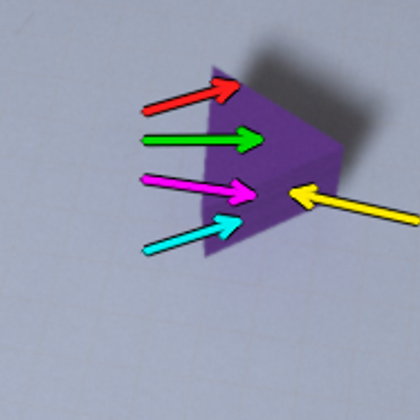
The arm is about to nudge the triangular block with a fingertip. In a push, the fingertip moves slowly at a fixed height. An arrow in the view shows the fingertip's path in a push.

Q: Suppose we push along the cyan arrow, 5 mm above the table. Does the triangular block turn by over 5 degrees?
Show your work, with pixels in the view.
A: The push goes from (146, 250) to (237, 221).
In the view, it goes mostly right.
The center of mass is at (252, 166). Projected to the push's height, it's at (252, 185).
The push's line passes below the center of mass.
Pushing right, below the center of mass, turns it counterclockwise.
Answer: Yes
